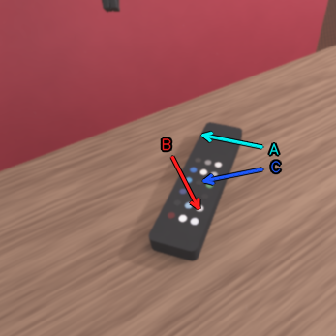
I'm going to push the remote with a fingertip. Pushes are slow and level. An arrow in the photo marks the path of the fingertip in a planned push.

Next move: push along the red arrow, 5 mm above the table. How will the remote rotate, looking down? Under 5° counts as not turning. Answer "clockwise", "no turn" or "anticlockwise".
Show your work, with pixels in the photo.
The push goes from (172, 157) to (198, 207).
In the photo, it goes mostly down.
The center of mass is at (202, 180).
The push's line passes left of the center of mass.
Pushing down, left of the center of mass, turns it counterclockwise.
Answer: anticlockwise
